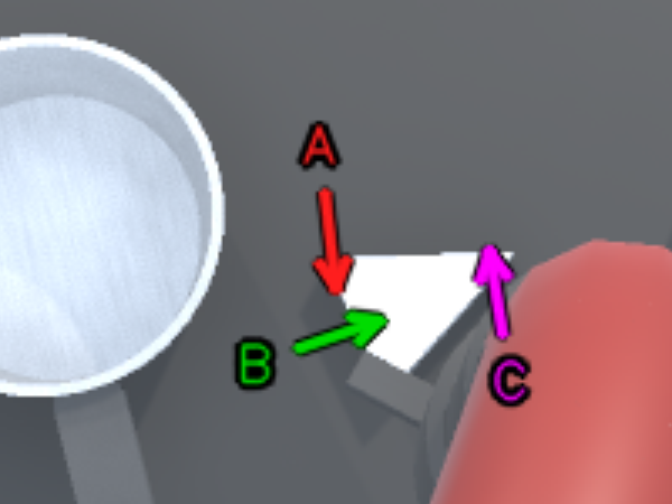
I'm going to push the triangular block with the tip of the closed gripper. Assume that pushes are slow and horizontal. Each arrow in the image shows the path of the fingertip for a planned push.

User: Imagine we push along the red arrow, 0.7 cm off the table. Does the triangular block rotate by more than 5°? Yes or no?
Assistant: Yes
